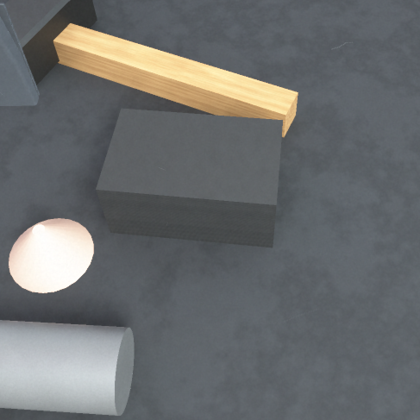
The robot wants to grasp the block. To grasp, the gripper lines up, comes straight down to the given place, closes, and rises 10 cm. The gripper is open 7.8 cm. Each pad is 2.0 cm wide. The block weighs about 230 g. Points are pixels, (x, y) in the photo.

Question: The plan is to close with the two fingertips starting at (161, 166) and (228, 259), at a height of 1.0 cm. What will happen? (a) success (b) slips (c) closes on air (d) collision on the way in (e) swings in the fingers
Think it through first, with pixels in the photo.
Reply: Way in: a finger hits the block at (138, 135).
Answer: d
